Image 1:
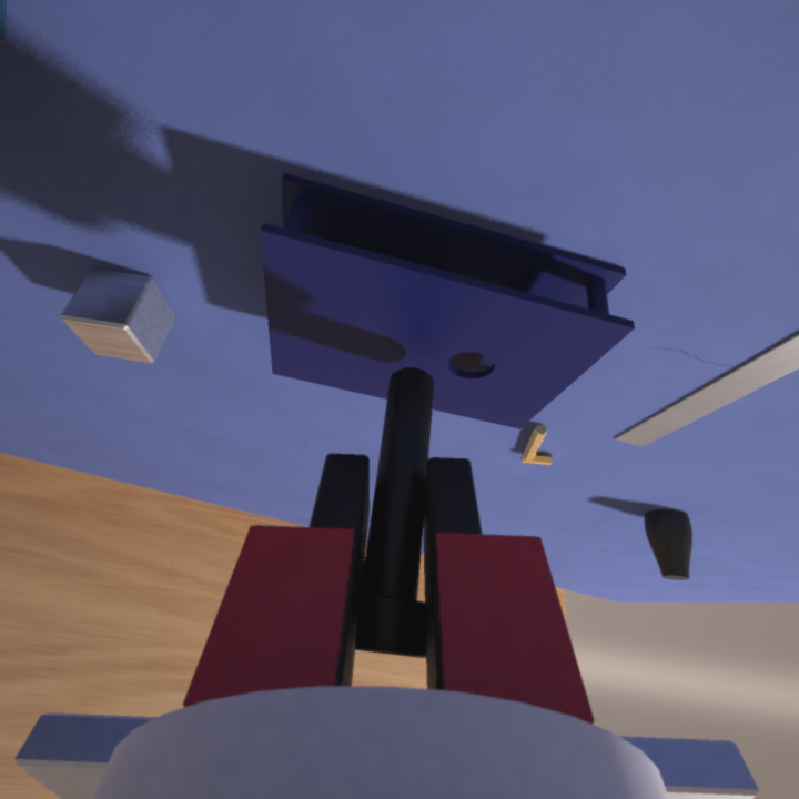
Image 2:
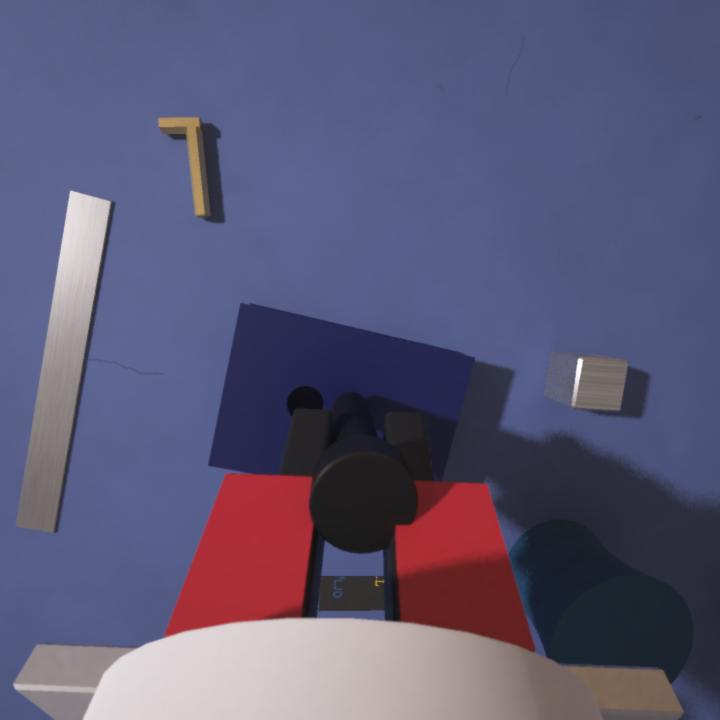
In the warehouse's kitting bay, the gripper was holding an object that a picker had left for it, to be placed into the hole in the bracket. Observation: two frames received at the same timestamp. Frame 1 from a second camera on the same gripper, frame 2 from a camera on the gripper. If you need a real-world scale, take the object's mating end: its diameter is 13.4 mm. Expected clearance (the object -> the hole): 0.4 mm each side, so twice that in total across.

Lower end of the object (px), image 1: (412, 376)
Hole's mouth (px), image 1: (470, 366)
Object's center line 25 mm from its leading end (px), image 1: (404, 453)
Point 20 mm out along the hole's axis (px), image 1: (466, 424)
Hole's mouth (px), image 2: (305, 403)
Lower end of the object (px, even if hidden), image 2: (350, 407)
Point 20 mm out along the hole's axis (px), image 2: (302, 418)
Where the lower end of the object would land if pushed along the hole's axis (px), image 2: (349, 403)
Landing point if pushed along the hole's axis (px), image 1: (415, 359)
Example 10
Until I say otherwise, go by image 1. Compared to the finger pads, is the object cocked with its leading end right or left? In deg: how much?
4° right
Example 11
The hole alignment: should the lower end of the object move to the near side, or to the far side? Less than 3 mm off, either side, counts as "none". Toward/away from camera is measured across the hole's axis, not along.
none
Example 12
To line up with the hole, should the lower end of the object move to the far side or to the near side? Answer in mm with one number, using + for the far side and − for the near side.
0.5
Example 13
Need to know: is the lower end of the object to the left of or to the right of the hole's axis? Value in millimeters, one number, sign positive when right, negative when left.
-17.2
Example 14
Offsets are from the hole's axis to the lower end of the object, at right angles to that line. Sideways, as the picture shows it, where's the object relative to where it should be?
Too far left
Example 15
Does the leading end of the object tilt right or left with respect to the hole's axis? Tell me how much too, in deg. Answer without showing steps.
2° left
